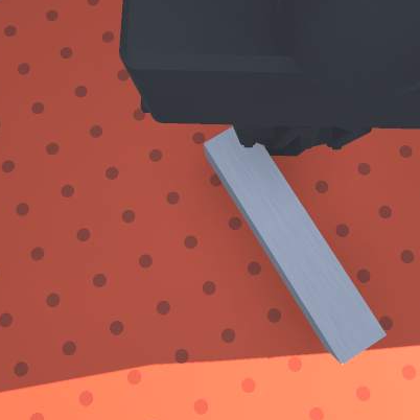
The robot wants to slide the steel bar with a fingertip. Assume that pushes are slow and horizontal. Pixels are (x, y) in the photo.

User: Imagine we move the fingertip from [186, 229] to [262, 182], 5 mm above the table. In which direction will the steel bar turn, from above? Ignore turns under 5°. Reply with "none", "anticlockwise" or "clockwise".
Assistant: clockwise

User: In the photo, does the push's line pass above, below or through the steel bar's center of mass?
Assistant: Above it

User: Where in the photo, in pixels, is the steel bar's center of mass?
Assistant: [286, 235]

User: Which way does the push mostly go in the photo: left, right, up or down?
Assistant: right
